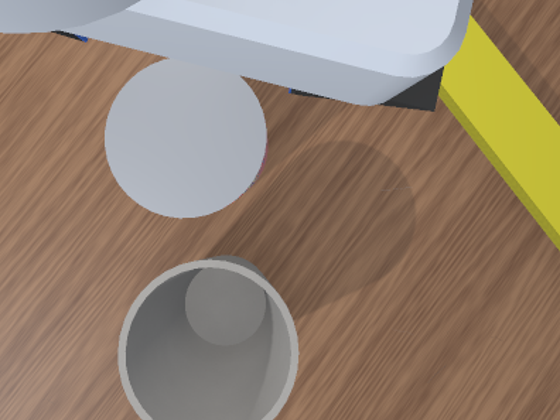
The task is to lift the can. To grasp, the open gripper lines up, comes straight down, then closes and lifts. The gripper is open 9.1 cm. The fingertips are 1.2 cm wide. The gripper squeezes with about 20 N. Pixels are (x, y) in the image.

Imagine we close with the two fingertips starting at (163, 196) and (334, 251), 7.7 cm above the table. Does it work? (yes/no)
no
